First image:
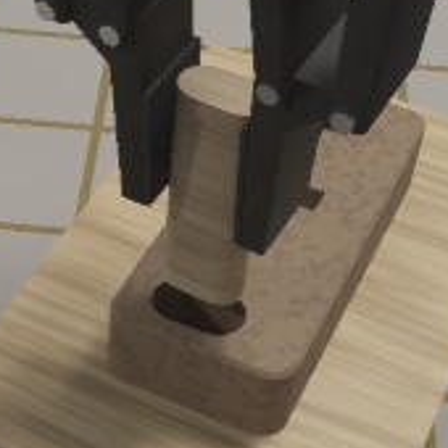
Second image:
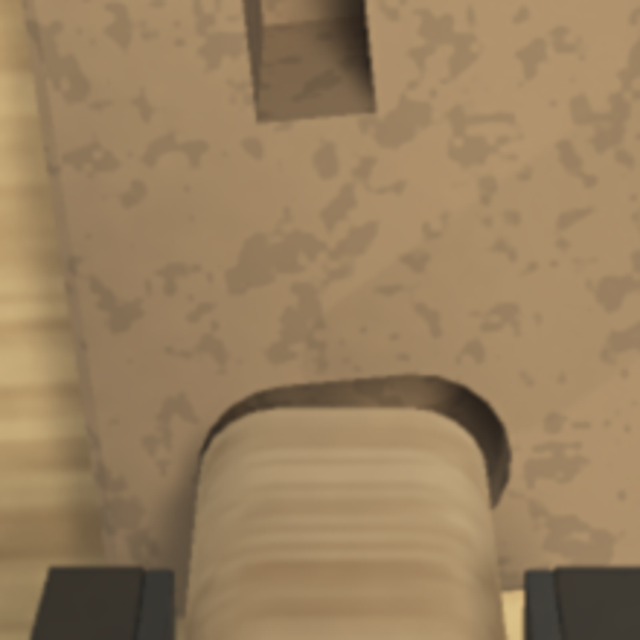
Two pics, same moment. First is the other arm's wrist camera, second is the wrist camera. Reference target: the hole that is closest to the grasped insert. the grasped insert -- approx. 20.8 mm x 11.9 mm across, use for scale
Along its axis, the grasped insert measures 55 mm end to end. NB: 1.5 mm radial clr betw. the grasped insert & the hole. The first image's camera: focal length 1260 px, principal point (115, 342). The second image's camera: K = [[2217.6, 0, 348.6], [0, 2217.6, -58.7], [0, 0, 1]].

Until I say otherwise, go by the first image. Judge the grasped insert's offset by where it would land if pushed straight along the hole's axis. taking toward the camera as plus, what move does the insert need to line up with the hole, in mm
+2.8 mm

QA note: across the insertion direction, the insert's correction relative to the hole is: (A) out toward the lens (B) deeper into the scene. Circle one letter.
A

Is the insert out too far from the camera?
Yes

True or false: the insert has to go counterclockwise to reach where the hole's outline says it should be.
True.

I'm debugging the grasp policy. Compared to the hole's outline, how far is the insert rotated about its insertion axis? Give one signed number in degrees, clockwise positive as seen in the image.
5.6°
